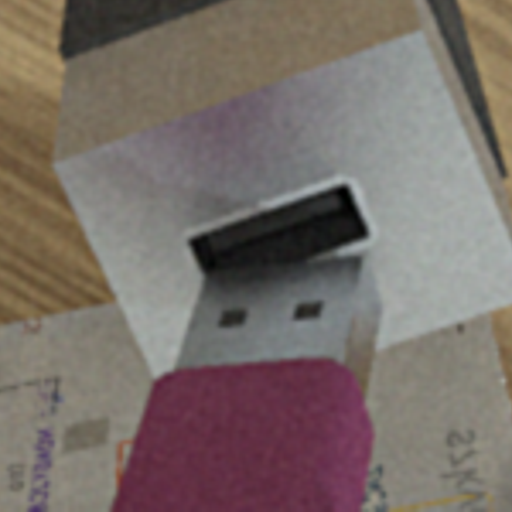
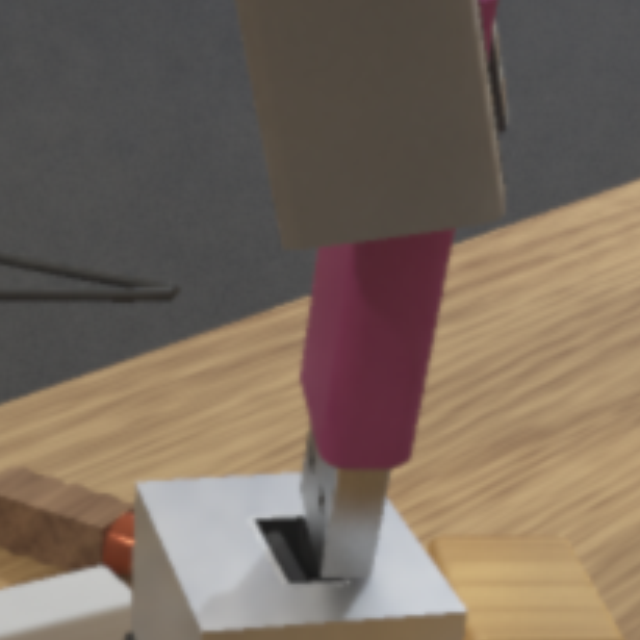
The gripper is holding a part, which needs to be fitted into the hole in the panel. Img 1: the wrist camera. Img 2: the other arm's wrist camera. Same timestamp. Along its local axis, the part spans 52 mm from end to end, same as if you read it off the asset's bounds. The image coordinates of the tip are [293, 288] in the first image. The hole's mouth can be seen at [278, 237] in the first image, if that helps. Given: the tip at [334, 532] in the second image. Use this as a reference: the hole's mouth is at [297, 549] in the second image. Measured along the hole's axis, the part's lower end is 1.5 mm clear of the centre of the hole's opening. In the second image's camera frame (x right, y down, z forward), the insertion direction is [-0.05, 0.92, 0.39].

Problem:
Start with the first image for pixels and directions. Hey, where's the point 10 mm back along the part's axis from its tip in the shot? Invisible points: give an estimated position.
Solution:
[268, 386]
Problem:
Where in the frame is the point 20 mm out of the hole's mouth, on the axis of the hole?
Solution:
[292, 423]
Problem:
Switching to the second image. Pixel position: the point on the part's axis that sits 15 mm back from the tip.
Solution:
[358, 390]
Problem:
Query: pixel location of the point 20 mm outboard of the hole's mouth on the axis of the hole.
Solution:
[312, 331]
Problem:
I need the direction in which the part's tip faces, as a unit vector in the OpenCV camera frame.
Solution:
[-0.09, 0.81, 0.58]
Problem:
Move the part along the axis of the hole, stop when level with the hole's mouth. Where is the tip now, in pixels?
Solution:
[333, 548]
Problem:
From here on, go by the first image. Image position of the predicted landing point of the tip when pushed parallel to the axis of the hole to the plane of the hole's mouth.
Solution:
[292, 275]
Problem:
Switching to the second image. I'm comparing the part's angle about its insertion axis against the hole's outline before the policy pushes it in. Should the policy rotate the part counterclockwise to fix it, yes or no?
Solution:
Yes.
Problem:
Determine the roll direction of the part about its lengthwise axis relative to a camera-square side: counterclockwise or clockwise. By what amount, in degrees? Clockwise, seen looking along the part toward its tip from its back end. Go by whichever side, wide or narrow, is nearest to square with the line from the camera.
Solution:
counterclockwise, 15.2°
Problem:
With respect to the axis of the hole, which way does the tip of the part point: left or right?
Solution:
left
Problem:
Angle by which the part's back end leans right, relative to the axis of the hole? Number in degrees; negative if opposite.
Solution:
3.8
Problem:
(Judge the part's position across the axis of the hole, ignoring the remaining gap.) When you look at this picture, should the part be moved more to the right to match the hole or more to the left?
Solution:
left
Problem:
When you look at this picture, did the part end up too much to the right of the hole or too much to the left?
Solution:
right
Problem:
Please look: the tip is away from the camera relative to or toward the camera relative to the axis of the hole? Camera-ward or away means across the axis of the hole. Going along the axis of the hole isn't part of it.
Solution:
away
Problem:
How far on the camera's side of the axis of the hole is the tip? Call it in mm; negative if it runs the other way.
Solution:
-1
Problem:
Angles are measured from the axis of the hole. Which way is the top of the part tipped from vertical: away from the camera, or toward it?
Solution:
toward
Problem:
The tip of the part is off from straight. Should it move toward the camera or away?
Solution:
toward
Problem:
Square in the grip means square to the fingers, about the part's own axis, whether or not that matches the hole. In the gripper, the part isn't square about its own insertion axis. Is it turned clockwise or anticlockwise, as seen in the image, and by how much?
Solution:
anticlockwise, 16.5°
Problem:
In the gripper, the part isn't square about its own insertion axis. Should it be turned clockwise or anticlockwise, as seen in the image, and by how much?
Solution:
clockwise, 16.5°
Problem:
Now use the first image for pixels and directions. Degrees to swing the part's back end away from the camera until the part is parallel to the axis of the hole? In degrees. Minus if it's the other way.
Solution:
-3.8
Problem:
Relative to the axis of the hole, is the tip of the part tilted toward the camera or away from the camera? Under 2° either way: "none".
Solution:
toward
